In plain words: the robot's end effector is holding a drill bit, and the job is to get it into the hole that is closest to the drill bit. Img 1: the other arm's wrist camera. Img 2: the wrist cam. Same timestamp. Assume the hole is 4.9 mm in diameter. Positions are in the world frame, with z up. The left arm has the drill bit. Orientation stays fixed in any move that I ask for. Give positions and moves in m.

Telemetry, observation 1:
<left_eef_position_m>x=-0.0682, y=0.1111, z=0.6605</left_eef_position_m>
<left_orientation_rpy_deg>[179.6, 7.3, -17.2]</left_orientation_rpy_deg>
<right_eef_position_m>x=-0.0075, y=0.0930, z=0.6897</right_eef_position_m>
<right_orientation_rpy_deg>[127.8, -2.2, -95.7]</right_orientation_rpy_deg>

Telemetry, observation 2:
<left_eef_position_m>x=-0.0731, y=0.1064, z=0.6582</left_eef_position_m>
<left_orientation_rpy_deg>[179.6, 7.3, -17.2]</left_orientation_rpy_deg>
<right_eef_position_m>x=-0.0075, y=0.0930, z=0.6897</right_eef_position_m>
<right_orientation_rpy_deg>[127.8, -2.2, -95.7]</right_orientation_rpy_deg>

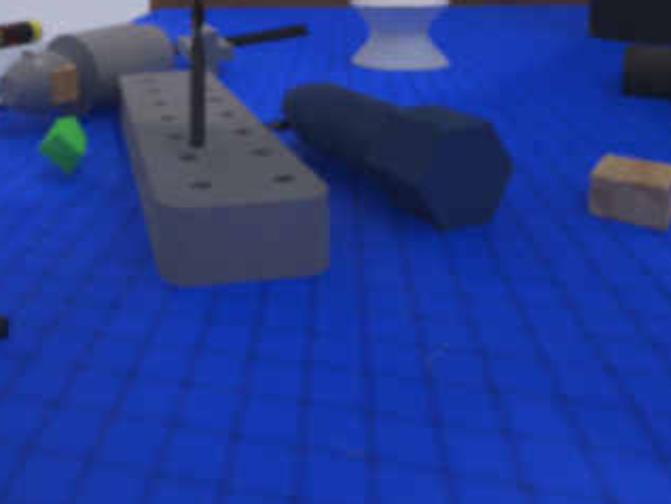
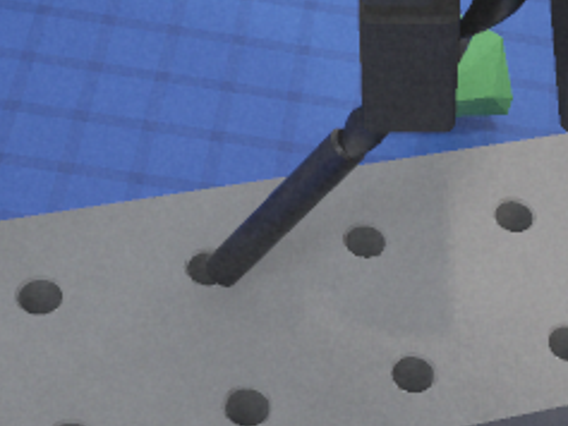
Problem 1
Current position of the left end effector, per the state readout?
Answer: x=-0.0731, y=0.1064, z=0.6582
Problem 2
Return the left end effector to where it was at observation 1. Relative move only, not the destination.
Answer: x=0.0049, y=0.0047, z=0.0023
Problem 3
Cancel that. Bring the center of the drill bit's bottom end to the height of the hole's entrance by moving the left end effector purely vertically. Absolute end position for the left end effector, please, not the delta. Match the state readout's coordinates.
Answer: x=-0.0731, y=0.1064, z=0.6557
